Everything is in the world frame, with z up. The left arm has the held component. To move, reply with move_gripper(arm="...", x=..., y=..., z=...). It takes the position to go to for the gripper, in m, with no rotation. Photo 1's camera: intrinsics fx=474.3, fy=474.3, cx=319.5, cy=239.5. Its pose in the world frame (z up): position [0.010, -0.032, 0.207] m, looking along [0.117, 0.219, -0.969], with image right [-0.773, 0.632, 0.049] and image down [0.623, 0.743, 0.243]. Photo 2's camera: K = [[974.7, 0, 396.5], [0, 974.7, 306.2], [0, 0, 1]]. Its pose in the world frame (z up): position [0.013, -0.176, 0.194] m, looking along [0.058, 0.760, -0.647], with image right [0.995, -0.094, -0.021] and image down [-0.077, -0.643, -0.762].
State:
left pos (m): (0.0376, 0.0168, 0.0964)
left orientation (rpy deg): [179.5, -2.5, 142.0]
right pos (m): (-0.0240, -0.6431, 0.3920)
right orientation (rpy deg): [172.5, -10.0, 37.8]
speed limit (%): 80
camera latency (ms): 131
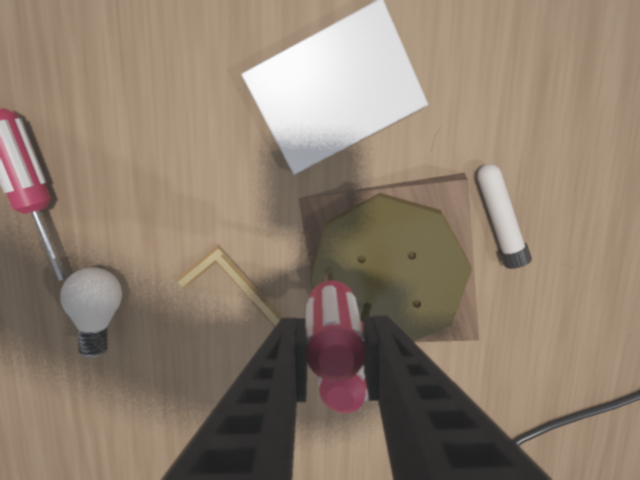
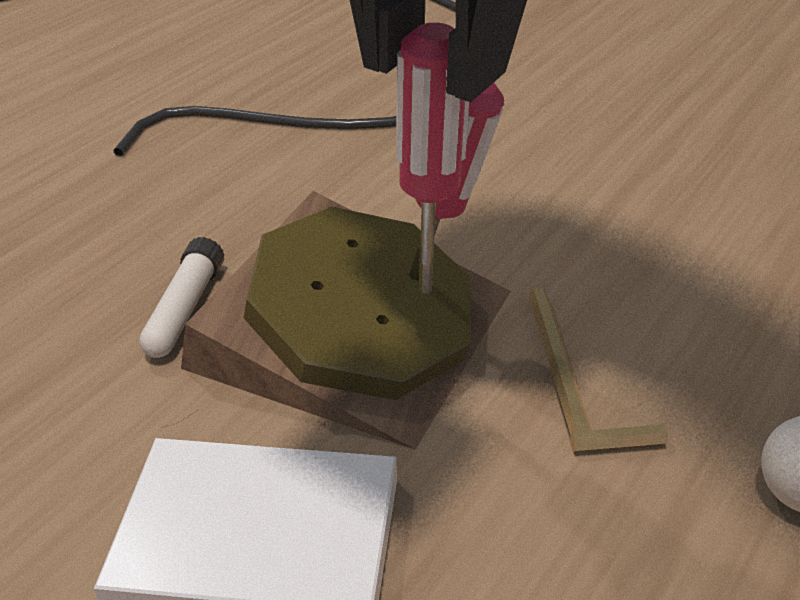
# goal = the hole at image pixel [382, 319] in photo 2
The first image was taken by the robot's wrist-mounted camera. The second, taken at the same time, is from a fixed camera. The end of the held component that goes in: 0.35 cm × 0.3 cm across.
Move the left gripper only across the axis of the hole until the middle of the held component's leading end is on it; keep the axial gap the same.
move_gripper(arm="left", x=0.0316, y=0.0243, z=0.0989)

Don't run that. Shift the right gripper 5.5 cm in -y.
move_gripper(arm="right", x=-0.0240, y=-0.6981, z=0.3920)
